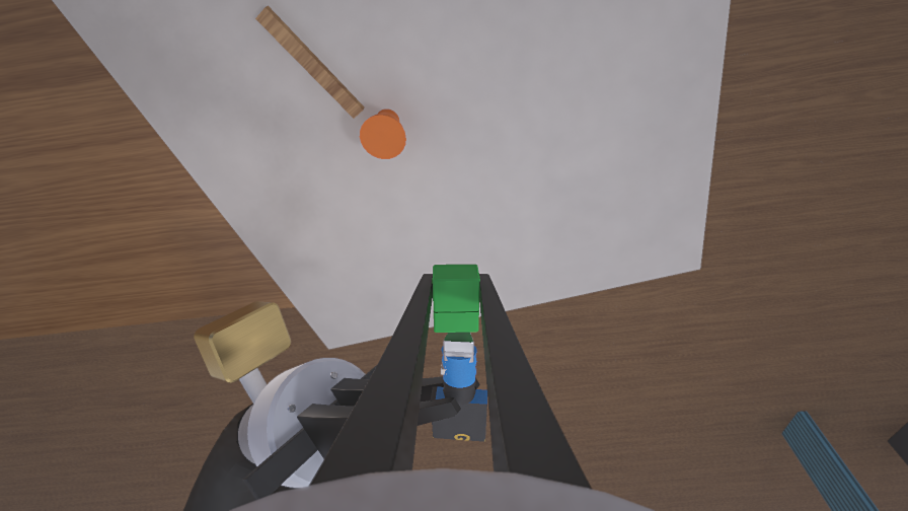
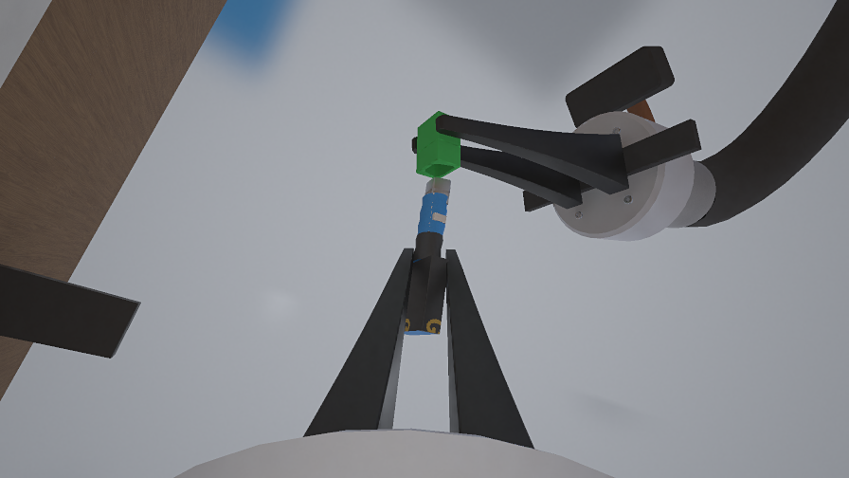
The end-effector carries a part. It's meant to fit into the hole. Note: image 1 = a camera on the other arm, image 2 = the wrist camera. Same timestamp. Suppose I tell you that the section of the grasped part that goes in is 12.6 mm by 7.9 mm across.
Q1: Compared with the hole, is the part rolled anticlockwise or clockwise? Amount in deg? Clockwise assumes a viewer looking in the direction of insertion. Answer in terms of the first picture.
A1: 7° anticlockwise
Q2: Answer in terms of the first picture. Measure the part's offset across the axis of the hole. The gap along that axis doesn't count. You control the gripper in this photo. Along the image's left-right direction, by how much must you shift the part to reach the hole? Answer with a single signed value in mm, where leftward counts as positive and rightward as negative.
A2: +1.3 mm
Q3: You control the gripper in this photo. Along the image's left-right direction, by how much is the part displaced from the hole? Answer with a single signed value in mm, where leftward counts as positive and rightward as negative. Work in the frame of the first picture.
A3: -1.3 mm
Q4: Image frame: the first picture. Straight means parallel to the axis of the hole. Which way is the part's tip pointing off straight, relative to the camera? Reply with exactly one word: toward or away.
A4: toward
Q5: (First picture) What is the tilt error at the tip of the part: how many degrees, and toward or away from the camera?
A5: 8° toward the camera
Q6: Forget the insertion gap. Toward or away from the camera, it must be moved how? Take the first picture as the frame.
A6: Away from the camera
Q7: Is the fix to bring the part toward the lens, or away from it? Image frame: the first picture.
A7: Away from the lens, 0.9 mm.
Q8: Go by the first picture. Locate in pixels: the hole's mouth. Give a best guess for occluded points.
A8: [455, 323]
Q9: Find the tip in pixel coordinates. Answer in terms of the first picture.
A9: [459, 335]
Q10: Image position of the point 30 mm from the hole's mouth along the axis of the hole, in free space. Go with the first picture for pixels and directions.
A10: [455, 379]
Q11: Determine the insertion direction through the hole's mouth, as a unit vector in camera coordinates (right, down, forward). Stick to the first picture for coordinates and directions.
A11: [0.00, -0.90, -0.44]
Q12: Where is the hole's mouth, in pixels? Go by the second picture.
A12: [437, 170]
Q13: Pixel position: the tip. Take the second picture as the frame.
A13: [437, 182]
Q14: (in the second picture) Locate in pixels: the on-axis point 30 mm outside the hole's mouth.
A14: [436, 234]
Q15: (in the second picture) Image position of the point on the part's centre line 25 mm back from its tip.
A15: [430, 234]
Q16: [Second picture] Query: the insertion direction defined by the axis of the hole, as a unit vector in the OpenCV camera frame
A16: [0.02, -0.96, 0.26]
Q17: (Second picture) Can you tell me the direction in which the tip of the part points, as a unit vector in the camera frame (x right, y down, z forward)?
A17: [0.14, -0.94, 0.32]
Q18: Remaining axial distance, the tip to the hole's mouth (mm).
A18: 5.3 mm
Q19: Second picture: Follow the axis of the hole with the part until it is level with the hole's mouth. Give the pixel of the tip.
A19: [437, 171]
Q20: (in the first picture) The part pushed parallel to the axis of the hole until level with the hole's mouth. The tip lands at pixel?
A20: [459, 324]
